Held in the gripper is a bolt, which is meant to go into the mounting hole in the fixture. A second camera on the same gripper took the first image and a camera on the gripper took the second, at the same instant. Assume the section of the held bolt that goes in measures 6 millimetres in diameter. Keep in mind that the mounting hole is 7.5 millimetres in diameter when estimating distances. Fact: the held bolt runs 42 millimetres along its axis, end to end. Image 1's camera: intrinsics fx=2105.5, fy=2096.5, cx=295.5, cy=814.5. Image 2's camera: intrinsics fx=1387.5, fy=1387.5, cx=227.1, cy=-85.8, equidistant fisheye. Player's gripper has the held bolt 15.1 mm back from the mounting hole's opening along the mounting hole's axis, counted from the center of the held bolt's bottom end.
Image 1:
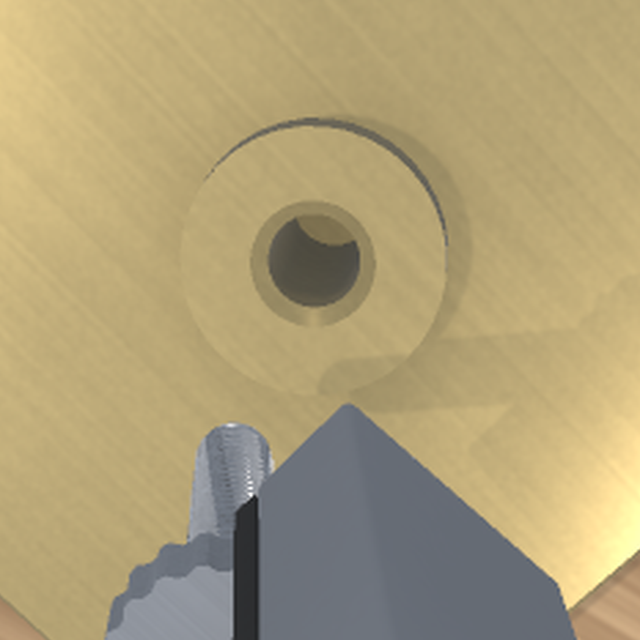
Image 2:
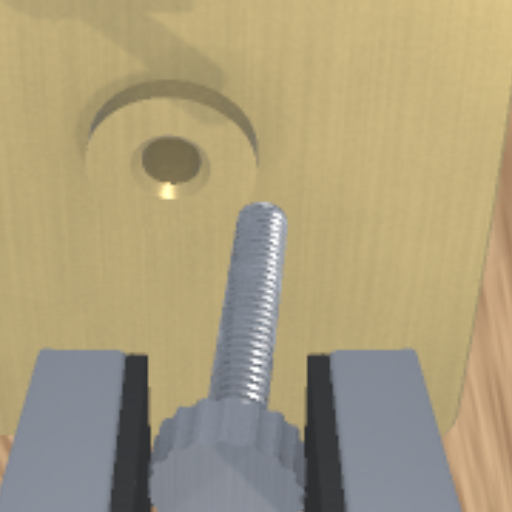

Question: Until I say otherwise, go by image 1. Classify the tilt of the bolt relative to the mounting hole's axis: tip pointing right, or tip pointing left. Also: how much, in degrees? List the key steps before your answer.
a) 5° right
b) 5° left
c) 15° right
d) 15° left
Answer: Tip at [234, 458]
30 mm back along its center line: [225, 602]
If it were straight, that would be at [183, 598]
The difference has a component of 41.9 px right
At about 15.46 px/mm, that's 41.9 / 15.46 = 2.7 mm
Its tail end leans asin(2.7 / 30) = 5° that way, so its tip points left
Answer: b
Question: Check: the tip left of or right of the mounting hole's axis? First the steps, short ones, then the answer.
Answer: Tip at [234, 458], mounting hole at [312, 264]
Gap along the axis ≈ 15.1 mm
Pushed straight in, it lands at [254, 404]
Its miss has a component of 59.1 px left
Scale that way ≈ 12.15 px/mm
Offset = 59.1 / 12.15 = 4.9 mm
Answer: left
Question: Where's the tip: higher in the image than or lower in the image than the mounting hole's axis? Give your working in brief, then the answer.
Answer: Tip at [234, 458], mounting hole at [312, 264]
Gap along the axis ≈ 15.1 mm
Pushed straight in, it lands at [254, 404]
Its miss has a component of 140.7 px down in the image
Scale that way ≈ 12.09 px/mm
Offset = 140.7 / 12.09 = 11.6 mm
Answer: lower
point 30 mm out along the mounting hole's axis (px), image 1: [279, 360]
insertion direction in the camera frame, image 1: [0.08, -0.45, 0.89]
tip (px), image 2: [262, 221]
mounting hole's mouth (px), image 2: [170, 167]
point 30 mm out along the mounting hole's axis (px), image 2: [149, 337]
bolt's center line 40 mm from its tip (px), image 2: [227, 476]
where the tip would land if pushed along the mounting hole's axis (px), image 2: [265, 141]
